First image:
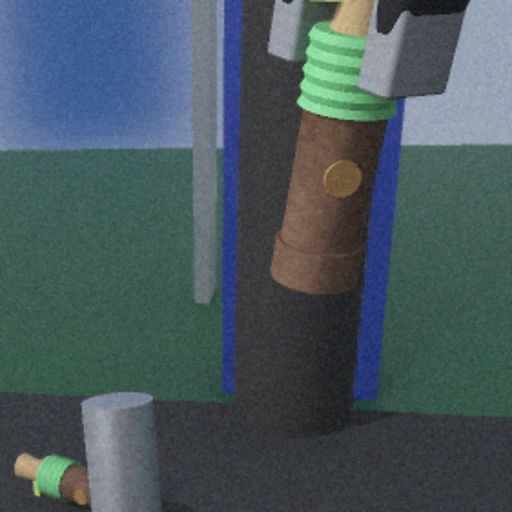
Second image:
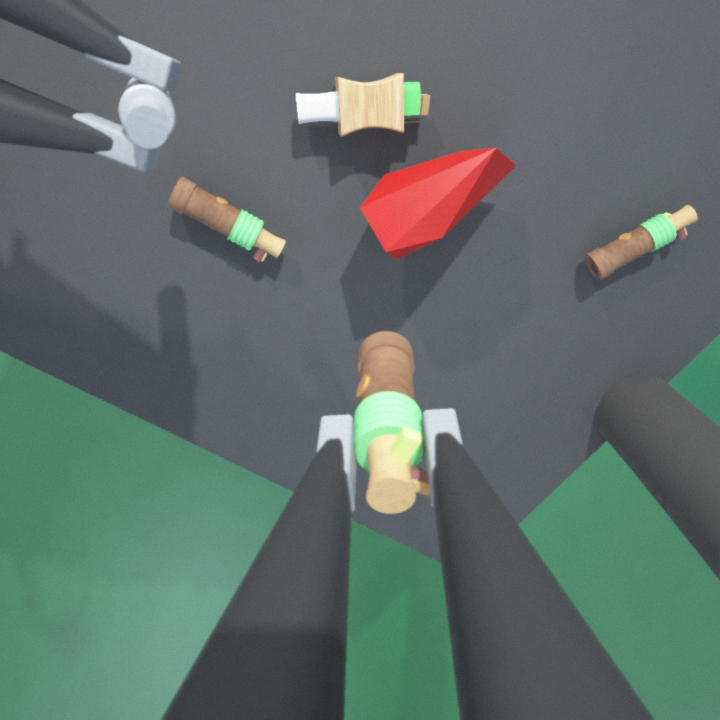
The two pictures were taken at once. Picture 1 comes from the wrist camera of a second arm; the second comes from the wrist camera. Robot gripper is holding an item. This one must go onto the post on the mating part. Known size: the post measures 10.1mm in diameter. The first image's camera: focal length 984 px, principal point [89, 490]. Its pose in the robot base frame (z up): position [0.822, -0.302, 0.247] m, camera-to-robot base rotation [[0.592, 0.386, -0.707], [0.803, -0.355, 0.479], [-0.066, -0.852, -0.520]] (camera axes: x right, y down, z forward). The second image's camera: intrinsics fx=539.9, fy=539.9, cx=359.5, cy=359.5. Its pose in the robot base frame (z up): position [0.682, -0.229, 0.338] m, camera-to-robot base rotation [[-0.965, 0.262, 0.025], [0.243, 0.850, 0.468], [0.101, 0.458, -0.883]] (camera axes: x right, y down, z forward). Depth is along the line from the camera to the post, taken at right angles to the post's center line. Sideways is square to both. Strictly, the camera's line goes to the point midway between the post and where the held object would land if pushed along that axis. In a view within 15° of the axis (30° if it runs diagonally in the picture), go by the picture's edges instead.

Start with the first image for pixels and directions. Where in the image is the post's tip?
[117, 400]
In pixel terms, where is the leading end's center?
[313, 277]
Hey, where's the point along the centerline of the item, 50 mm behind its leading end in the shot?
[360, 36]
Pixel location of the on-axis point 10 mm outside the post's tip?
[111, 329]
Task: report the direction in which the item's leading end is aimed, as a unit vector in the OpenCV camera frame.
[-0.05, 0.81, 0.59]
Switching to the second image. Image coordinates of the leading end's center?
[385, 354]
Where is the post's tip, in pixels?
[147, 127]
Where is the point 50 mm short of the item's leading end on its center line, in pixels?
[389, 449]
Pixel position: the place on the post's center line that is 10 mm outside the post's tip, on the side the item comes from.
[146, 133]
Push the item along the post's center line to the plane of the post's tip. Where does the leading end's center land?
[382, 350]
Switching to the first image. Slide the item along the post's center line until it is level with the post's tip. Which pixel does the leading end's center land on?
[313, 291]
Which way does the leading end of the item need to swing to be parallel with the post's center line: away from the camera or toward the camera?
Toward
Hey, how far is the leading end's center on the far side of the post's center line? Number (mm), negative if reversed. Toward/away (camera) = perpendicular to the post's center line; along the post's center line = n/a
94.2
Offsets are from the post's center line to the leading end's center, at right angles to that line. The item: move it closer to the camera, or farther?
Closer
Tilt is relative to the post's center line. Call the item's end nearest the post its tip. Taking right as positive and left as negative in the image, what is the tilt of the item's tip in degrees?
-10.2°
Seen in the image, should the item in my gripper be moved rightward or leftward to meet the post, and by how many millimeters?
Leftward, 34.2 mm
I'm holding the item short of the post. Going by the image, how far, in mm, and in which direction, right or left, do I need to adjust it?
34.2 mm, left
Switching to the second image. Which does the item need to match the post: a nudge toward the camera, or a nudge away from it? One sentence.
It needs a nudge toward the camera.
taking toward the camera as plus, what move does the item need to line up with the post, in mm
+97.0 mm
